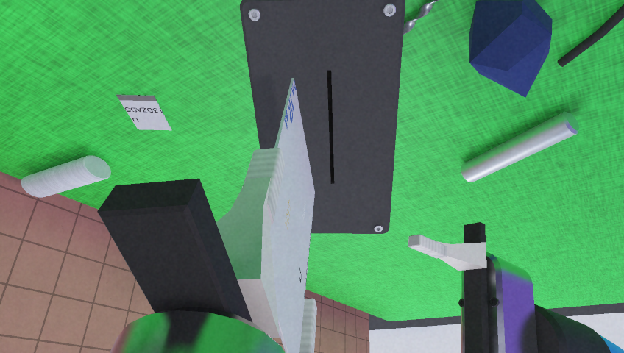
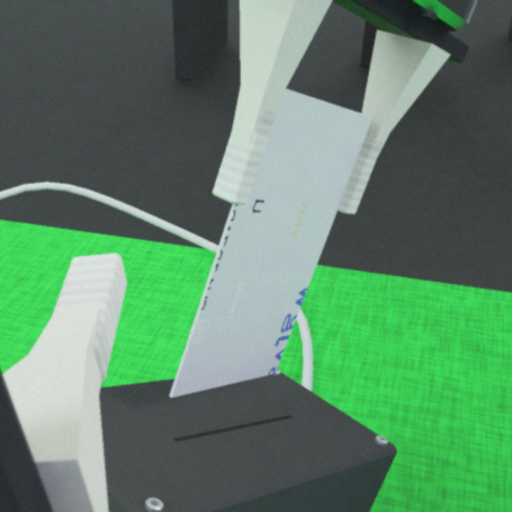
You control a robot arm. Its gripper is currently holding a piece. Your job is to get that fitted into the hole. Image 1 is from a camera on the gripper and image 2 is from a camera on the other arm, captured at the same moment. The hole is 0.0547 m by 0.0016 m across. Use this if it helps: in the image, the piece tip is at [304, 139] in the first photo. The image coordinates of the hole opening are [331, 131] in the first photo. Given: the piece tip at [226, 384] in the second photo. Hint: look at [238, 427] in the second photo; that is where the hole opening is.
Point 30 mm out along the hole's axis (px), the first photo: [328, 173]
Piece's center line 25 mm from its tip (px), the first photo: [298, 176]
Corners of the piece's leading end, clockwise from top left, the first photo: [292, 81], [294, 81], [314, 189], [312, 189]
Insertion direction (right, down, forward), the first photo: [0.06, -0.59, 0.80]
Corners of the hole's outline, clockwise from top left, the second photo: [174, 438], [289, 415], [292, 417], [178, 441]
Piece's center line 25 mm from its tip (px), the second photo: [253, 310]
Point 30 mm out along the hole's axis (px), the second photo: [271, 337]
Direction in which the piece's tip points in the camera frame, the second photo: [-0.29, 0.89, 0.34]
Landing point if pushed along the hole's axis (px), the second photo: [218, 409]
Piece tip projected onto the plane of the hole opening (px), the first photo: [306, 128]

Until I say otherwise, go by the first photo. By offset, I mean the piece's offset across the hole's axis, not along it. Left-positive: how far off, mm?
10.6 mm

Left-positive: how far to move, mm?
-10.6 mm

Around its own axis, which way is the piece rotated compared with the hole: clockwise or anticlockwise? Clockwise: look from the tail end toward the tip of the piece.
Anticlockwise

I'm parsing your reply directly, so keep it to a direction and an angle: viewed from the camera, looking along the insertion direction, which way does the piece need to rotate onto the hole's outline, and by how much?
clockwise 5°

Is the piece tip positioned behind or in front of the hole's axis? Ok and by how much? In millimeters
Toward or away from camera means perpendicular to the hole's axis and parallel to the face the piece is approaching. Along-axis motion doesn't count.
0.2 mm in front

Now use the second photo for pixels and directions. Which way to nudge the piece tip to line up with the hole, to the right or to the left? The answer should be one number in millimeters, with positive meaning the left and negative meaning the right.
-7.7

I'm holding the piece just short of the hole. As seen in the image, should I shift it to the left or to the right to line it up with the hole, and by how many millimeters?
To the right, 7.7 mm
